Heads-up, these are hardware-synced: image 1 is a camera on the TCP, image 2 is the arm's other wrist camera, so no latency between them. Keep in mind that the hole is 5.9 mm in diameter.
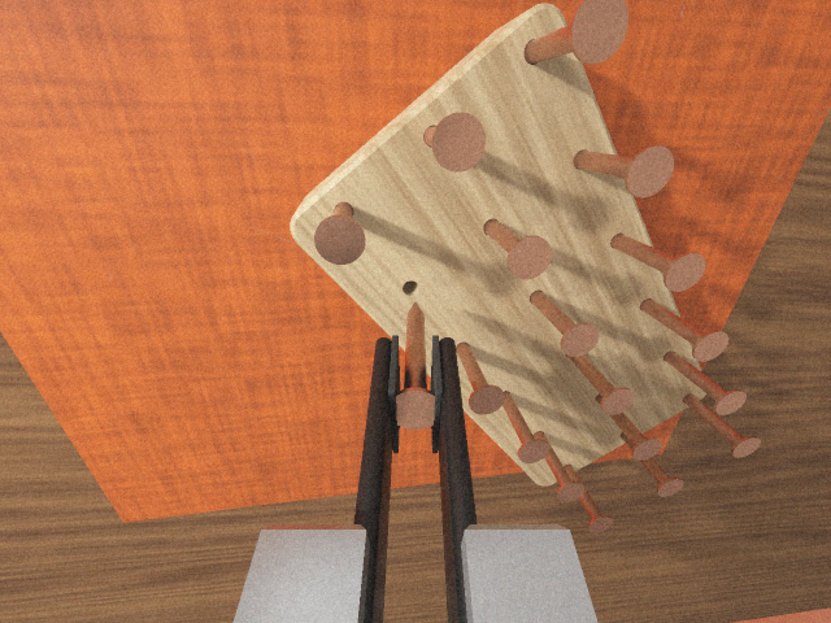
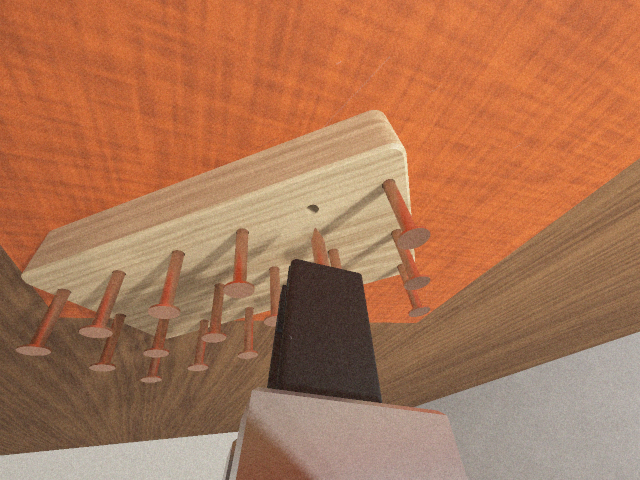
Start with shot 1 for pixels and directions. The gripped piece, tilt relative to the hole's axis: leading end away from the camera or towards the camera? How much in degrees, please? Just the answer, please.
Towards, 1 degree
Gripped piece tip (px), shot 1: (415, 303)
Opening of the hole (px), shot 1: (410, 288)
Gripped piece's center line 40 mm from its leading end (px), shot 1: (415, 389)
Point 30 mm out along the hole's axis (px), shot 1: (424, 332)
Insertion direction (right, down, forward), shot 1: [-0.14, -0.47, 0.87]
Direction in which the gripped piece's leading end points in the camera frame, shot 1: [0.00, -0.52, 0.85]
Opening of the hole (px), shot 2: (312, 209)
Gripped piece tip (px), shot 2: (315, 228)
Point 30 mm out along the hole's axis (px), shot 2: (321, 264)
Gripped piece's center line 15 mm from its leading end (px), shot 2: (319, 253)
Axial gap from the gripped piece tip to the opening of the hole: 11 mm
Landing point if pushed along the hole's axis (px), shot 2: (312, 209)
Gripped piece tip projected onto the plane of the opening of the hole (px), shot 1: (410, 288)
